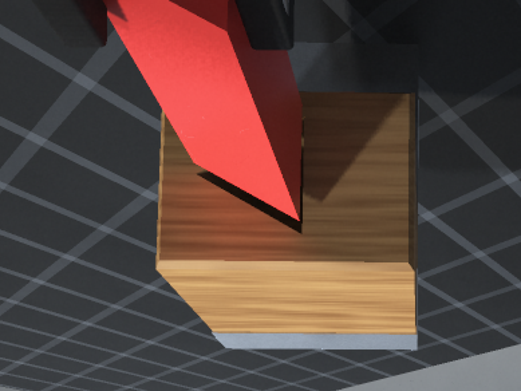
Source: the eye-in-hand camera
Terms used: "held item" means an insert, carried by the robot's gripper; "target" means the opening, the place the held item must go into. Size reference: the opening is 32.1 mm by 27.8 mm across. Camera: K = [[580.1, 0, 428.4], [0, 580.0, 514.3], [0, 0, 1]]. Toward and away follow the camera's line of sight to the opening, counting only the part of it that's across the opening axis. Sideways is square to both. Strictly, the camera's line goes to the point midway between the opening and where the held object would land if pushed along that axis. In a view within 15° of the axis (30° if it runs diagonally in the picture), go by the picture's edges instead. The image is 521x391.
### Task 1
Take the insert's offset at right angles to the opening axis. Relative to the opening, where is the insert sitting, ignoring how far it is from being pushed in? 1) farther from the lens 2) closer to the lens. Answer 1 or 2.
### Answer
1
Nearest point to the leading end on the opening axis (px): (265, 168)
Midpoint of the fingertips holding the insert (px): (180, 6)
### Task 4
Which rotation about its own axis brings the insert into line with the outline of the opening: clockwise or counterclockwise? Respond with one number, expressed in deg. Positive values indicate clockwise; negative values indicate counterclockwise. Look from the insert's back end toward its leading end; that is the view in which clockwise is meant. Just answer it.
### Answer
0.0
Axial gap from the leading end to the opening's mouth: 2 mm
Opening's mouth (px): (267, 174)
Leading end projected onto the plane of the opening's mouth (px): (267, 168)
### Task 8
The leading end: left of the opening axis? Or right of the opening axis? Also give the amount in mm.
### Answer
Right, 1 mm
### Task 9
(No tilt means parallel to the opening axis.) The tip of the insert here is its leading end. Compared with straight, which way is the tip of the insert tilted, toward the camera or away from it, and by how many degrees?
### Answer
Toward the camera, 1.7°
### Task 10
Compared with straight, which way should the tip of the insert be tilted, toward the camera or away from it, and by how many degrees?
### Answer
Away from the camera, 1.7°
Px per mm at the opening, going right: 3.8
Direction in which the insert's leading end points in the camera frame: [0.01, 0.10, 1.00]
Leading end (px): (265, 162)
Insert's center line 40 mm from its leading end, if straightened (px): (208, 17)
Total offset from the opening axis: 2 mm
